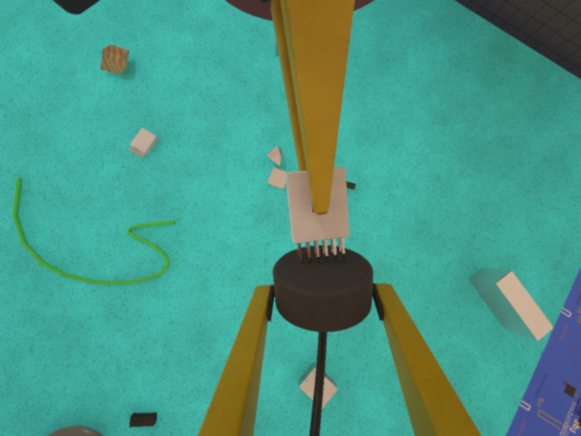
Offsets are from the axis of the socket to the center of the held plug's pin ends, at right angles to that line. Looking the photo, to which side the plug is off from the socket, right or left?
Left
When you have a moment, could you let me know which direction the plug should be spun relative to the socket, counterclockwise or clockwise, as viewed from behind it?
Clockwise
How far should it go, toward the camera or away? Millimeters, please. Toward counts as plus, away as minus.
-3.9 mm
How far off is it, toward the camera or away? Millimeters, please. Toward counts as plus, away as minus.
+3.9 mm
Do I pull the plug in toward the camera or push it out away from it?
Push it out away from the camera, 3.9 mm.
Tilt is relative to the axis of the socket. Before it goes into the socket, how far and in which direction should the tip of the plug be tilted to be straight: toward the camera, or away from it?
7.4° away from the camera
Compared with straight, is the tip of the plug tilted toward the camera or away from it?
The tip is tilted 7.4° toward the camera.
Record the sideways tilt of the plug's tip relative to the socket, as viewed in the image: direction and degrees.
Right, 3.1°
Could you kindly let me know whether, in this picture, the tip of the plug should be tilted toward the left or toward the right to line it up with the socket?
The tip should be tilted toward the left.
